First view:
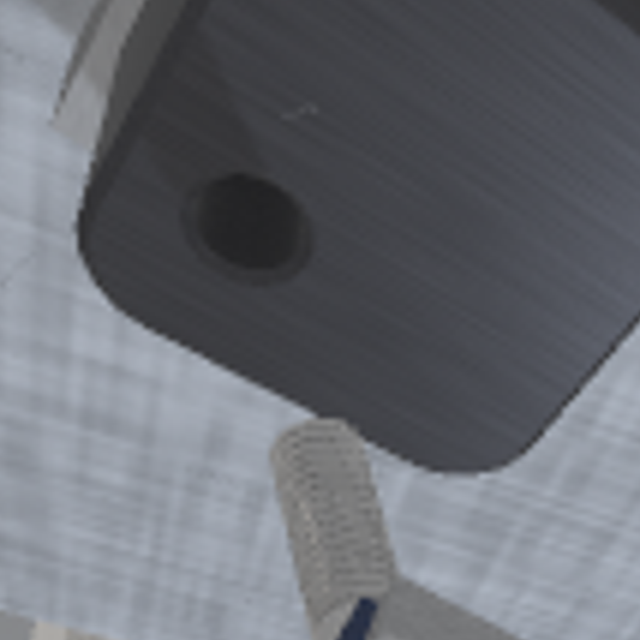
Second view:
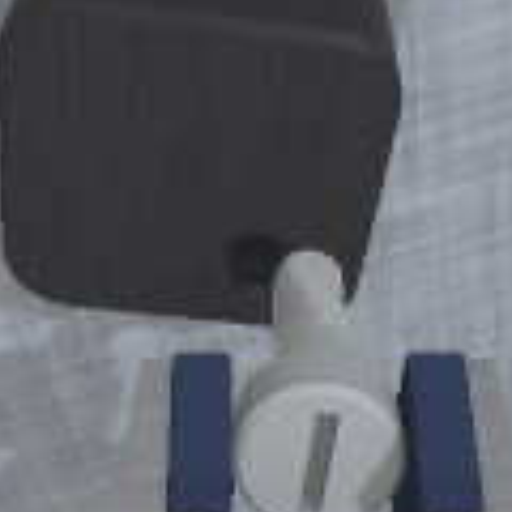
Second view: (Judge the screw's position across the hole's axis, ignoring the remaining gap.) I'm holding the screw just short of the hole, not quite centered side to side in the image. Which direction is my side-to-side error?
Rightward.
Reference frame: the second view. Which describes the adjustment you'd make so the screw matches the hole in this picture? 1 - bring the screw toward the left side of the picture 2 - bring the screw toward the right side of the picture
1
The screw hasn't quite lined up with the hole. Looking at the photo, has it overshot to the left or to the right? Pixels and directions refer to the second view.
It has overshot to the right.
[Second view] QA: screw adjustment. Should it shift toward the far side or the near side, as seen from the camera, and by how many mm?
Far side, 11.1 mm
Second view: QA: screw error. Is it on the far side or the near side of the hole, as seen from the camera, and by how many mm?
Near side, 11.1 mm
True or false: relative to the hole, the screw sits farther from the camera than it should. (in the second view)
False
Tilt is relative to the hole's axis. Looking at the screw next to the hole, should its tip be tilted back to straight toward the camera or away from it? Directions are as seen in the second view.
Its tip should be tilted back toward the camera.
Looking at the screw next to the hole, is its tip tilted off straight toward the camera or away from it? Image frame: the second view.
Its tip is tilted off away from the camera.
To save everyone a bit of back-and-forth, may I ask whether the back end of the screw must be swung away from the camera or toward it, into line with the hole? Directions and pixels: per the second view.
Away
